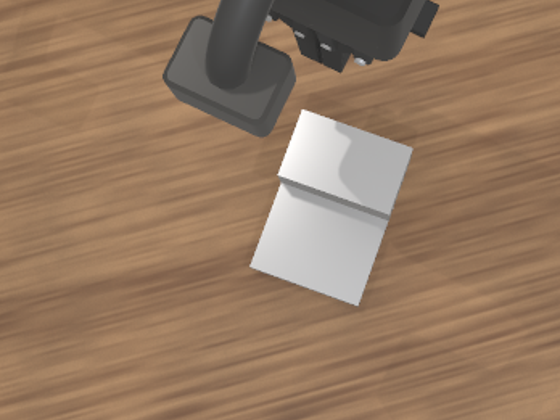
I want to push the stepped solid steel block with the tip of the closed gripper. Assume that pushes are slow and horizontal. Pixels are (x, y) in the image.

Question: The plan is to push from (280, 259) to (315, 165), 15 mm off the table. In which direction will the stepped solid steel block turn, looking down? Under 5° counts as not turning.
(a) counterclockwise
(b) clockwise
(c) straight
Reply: b
